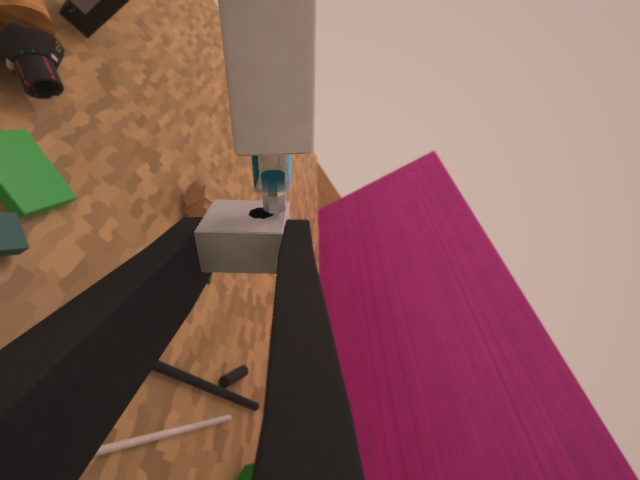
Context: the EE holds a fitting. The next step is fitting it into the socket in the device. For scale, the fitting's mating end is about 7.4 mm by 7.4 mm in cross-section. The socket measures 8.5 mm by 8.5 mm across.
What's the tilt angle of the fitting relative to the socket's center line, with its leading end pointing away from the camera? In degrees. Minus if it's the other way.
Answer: 0
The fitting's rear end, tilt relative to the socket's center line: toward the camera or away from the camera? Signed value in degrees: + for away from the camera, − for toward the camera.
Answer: 0
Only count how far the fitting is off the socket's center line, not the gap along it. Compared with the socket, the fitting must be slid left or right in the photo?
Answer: Left
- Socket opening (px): (261, 212)
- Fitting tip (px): (274, 208)
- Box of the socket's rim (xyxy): [248, 207, 274, 218]
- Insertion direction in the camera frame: [-0.02, 0.85, 0.52]
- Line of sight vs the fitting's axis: 63 deg
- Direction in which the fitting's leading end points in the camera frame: [-0.02, 0.85, 0.53]
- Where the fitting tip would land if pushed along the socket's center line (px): (275, 213)
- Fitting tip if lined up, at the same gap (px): (261, 208)
